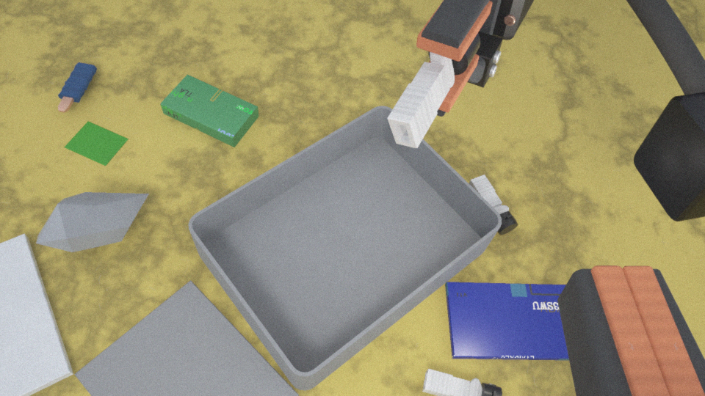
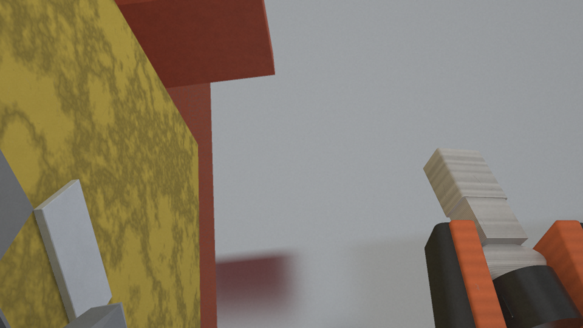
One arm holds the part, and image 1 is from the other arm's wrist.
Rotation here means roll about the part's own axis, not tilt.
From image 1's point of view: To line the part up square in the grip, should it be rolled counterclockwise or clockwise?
Clockwise

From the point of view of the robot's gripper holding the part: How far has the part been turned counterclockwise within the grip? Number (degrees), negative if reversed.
-15
